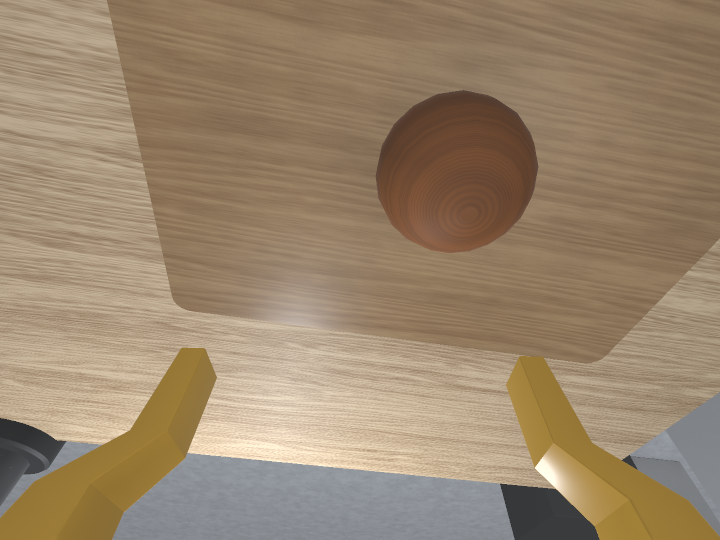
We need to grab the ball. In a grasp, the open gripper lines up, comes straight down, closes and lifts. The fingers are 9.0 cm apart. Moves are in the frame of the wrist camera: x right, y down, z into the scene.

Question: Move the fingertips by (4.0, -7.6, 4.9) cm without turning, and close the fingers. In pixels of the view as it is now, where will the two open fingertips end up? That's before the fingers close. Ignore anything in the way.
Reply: (349, 160) and (554, 164)

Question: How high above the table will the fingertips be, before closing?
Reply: 2.7 cm

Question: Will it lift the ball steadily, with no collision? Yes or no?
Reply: Yes
